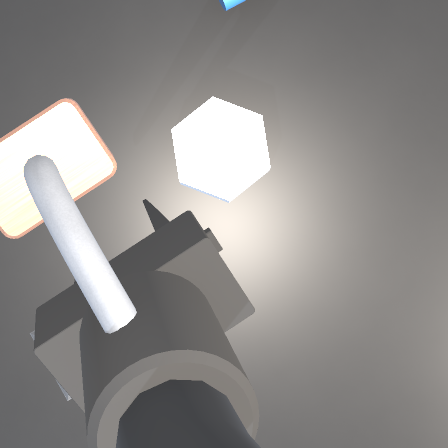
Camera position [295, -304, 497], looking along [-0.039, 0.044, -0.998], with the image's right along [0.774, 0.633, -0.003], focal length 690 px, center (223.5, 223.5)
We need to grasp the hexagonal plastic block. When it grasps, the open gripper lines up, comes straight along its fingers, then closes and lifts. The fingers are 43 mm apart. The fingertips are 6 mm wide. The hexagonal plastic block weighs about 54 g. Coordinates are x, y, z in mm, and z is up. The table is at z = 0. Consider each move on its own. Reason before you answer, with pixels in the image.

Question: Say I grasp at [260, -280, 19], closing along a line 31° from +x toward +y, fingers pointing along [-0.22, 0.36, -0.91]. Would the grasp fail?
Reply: Open fingertips: [178, 201] and [239, 210]
Their height above the table: 19 mm
Way in: clear.
Between the pads: nothing. They close 8 mm short of it.
Answer: Yes.

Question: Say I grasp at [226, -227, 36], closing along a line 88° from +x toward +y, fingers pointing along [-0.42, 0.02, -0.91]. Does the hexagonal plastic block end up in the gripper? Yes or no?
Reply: Open fingertips: [198, 135] and [240, 88]
Their height above the table: 36 mm
Way in: clear.
Between the pads: nothing. They close 20 mm short of it.
Answer: No
